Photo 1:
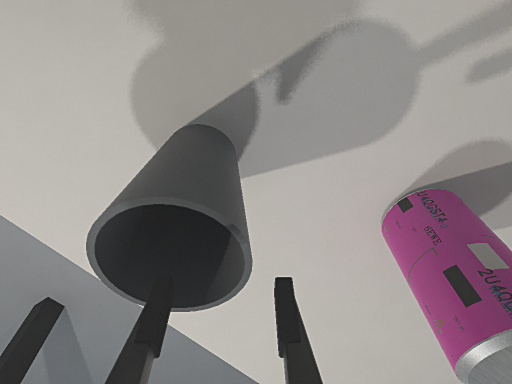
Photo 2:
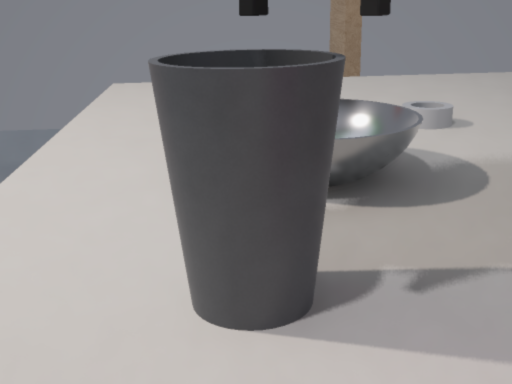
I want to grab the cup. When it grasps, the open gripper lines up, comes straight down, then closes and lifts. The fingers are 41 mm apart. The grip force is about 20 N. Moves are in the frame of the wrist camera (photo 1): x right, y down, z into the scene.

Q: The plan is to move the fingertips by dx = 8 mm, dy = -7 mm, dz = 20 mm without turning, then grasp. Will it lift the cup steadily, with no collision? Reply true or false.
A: true

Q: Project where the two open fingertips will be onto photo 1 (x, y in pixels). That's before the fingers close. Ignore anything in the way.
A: (203, 257) and (289, 258)

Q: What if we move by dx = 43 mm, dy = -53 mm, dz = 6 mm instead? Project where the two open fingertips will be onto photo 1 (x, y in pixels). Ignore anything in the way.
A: (278, 156) and (373, 157)

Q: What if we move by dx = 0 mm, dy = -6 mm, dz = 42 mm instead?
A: (194, 250) and (269, 250)

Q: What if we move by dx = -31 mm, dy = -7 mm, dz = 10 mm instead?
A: (110, 262) and (203, 262)

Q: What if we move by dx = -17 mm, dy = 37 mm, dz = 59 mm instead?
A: (171, 316) and (239, 315)

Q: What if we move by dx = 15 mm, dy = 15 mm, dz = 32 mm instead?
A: (219, 296) and (299, 296)

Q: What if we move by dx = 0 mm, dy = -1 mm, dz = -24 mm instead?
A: (155, 304) and (279, 304)

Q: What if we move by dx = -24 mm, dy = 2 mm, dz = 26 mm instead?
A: (138, 273) and (222, 273)

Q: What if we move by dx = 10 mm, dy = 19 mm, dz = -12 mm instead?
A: (191, 347) and (302, 347)
